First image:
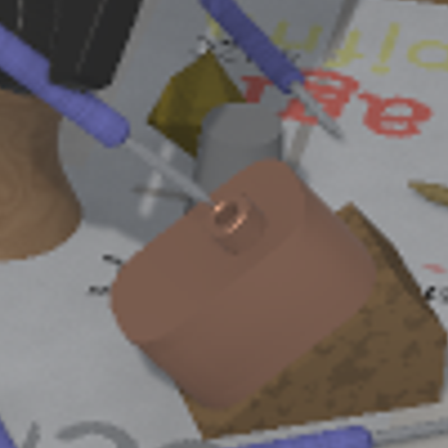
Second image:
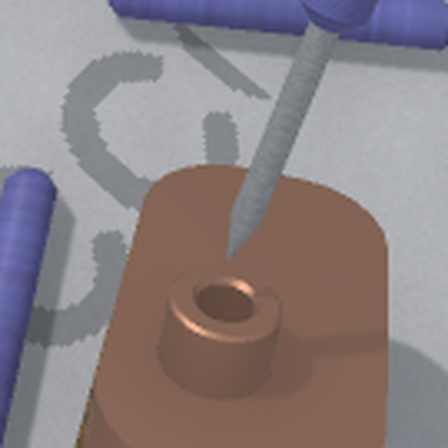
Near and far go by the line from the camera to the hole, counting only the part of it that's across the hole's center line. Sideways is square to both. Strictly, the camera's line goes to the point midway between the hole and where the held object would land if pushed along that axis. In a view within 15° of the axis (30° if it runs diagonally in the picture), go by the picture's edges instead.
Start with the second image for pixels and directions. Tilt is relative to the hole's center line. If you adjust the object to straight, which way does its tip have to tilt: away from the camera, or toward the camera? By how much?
Away from the camera, 10 degrees
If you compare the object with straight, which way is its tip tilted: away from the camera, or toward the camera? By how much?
Toward the camera, 10 degrees
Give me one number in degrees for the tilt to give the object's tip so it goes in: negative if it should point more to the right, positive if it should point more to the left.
-10°
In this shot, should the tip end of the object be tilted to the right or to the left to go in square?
It should be tilted to the right.
